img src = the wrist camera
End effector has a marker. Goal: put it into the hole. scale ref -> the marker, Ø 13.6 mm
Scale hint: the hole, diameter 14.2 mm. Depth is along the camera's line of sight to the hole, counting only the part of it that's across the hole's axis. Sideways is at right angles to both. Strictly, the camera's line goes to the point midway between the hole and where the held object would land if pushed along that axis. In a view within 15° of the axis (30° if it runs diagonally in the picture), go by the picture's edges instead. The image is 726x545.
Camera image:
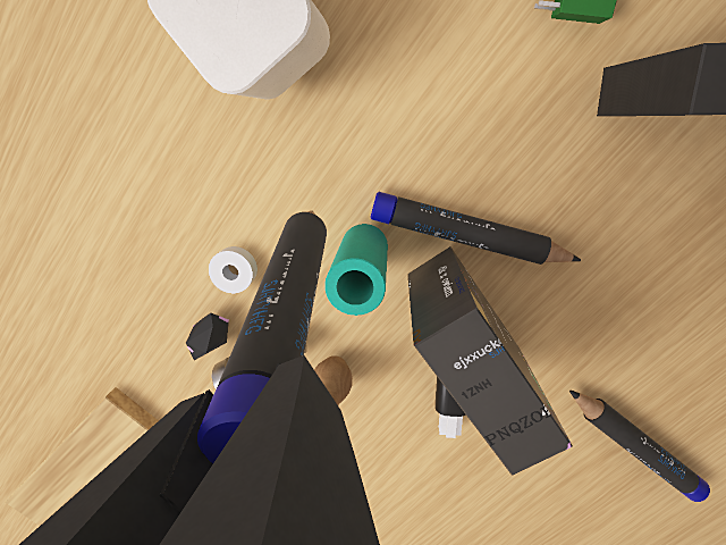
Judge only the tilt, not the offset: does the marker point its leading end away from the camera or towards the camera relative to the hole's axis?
towards
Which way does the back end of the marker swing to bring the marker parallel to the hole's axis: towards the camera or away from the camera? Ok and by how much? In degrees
towards, 7°
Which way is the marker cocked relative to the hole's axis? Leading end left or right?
left
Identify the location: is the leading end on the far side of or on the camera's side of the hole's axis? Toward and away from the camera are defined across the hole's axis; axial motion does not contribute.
camera's side
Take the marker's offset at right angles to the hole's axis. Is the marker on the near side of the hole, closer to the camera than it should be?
Yes
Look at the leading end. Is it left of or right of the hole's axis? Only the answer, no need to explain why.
left
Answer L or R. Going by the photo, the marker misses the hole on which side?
L
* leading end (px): (311, 212)
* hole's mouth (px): (355, 287)
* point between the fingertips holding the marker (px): (262, 402)
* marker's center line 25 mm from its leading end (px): (302, 241)
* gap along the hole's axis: 2.0 mm
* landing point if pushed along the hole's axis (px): (312, 211)
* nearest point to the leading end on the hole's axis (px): (354, 289)
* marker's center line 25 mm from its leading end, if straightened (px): (297, 228)
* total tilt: 10°
